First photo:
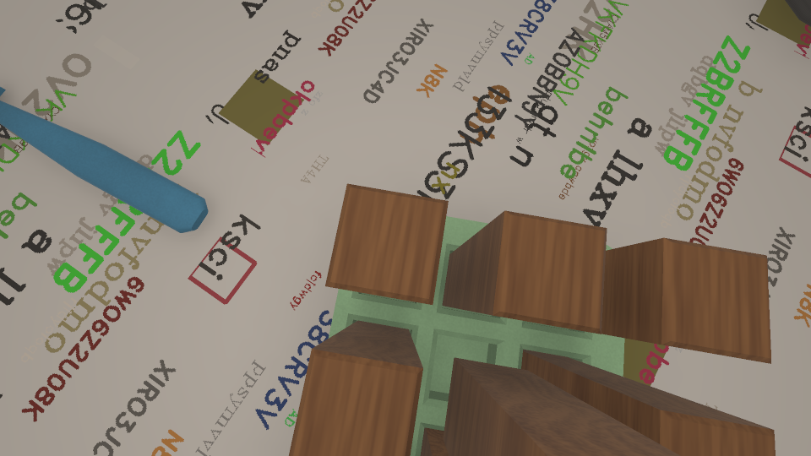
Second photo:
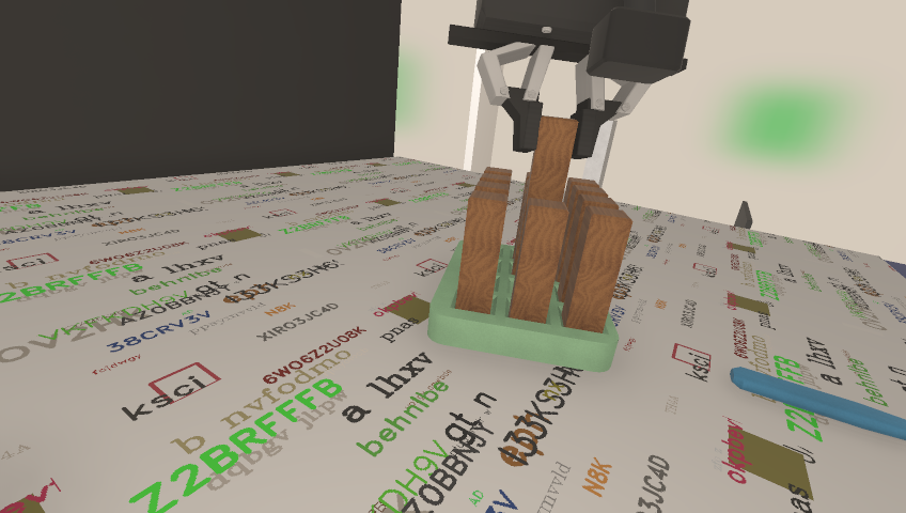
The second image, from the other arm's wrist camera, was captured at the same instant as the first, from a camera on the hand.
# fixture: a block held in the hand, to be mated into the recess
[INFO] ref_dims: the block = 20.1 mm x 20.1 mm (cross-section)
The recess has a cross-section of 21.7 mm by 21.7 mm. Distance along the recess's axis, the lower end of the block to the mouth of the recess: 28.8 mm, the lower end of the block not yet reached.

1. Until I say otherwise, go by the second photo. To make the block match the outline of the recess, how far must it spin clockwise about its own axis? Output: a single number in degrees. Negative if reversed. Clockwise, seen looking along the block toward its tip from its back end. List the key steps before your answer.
Across its tip, its midline runs from x=520, y=243 to x=549, y=247
Matched to the recess, that would run from x=520, y=243 to x=549, y=247
So it's rolled about 0°
Answer: 0

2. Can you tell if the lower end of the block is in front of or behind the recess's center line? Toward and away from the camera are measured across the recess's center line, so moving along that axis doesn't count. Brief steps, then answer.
The second photo: tip at x=534, y=245, recess at x=527, y=288
The first photo: tip at x=485, y=402, recess at x=464, y=372
Let g be the gap along the axis, d the offset away from the second photo's camera, and s the offset to the right in the second photo
s ≈ -0.3 mm
In the second photo it looks 27.1 mm out along the axis: 0.91 g + 0.41 d = 27.1
In the first photo it looks -1.3 mm across the axis (right is positive): -0.84 d - 0.54 s = -1.3
Solving: g = 29.0 mm, d = 1.7 mm
Answer: behind

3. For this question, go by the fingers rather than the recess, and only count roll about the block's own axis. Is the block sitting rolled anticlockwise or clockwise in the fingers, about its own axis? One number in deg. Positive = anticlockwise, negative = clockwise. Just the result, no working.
-10
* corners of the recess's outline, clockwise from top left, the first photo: x=438, y=334, x=498, y=345, x=491, y=410, x=429, y=399
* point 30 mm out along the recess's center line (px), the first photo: x=486, y=396
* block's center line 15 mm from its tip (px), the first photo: x=502, y=422
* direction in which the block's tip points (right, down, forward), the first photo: [-0.03, 0.20, 0.98]
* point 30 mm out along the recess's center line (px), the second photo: x=535, y=244
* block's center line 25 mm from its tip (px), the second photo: x=541, y=207
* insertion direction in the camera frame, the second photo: [-0.10, 0.93, 0.36]
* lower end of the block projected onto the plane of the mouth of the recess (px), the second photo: x=526, y=286
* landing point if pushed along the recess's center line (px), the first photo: x=464, y=377
